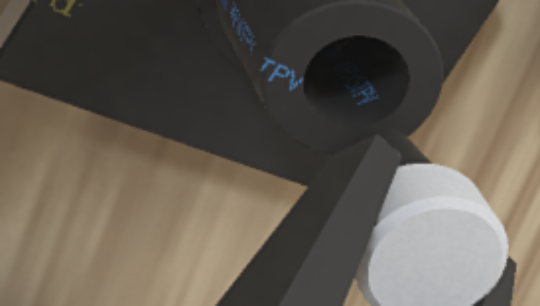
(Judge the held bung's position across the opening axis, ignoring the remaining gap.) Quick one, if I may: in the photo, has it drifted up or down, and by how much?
Down, 11.0 mm

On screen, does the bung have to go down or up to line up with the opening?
Up

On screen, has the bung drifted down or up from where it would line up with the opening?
Down

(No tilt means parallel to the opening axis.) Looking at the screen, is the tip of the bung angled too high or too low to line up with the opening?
Too low

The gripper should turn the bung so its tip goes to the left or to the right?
So the tip goes to the left.

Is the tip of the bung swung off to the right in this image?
Yes.
